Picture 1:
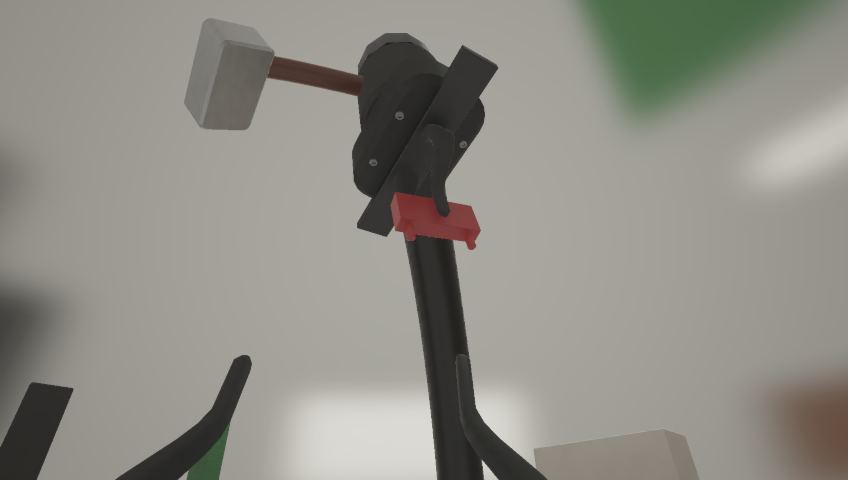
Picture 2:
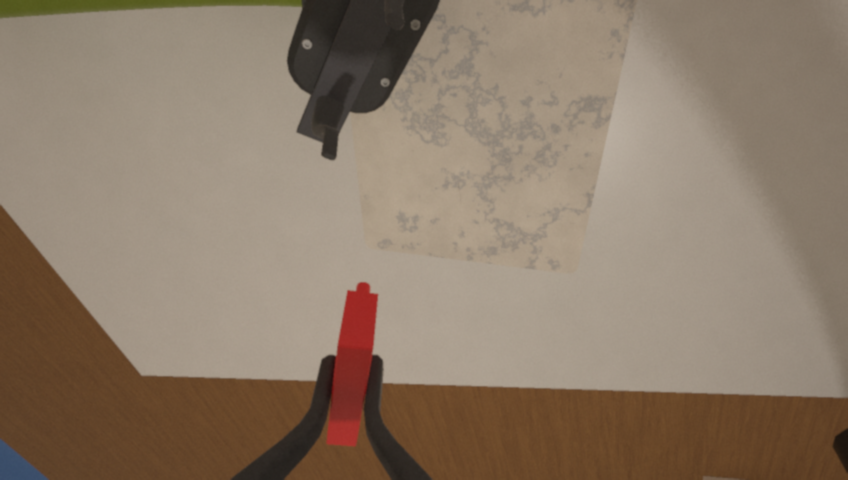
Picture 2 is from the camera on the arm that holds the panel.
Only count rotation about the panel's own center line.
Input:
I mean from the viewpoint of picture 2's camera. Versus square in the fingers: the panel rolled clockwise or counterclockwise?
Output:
clockwise

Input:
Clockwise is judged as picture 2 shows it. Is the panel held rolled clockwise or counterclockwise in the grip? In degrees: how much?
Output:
11° clockwise

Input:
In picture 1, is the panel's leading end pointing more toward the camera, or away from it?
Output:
toward

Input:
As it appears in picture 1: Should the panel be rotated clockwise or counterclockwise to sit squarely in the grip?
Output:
clockwise
